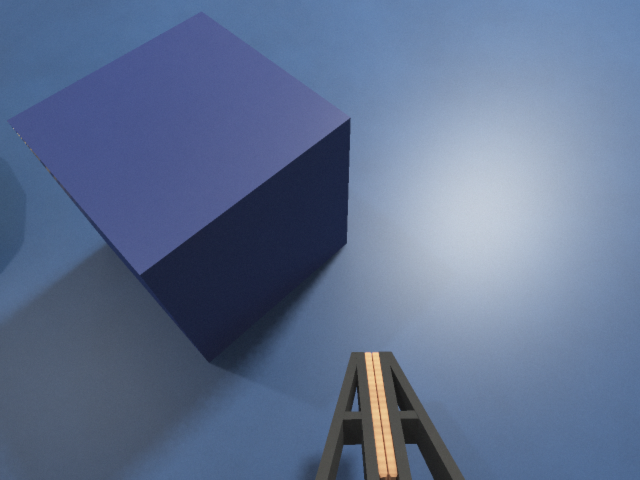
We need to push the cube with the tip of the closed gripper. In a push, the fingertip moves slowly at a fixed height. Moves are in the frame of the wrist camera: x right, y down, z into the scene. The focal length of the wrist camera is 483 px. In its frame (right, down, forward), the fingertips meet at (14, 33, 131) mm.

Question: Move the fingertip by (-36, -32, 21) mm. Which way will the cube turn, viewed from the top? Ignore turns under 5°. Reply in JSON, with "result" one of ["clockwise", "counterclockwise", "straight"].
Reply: {"result": "straight"}
